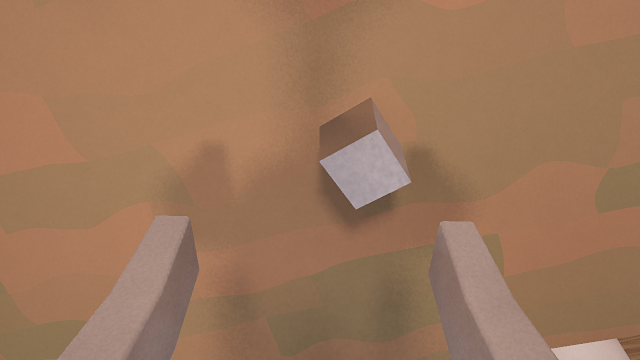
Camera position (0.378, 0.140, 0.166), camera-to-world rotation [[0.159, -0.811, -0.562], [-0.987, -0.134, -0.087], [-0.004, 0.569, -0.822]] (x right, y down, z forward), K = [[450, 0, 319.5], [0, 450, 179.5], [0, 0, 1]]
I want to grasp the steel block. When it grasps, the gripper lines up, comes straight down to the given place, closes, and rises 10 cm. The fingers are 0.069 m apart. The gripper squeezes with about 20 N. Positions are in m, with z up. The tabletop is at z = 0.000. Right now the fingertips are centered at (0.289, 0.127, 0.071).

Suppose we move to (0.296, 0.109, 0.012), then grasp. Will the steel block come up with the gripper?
Yes

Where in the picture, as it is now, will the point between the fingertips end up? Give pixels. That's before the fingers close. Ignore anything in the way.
(365, 137)

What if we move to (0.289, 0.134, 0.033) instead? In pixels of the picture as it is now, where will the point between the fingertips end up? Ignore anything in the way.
(296, 172)

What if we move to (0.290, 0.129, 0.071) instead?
(307, 244)

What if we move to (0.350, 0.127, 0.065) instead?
(356, 31)

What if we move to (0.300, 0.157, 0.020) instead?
(239, 118)
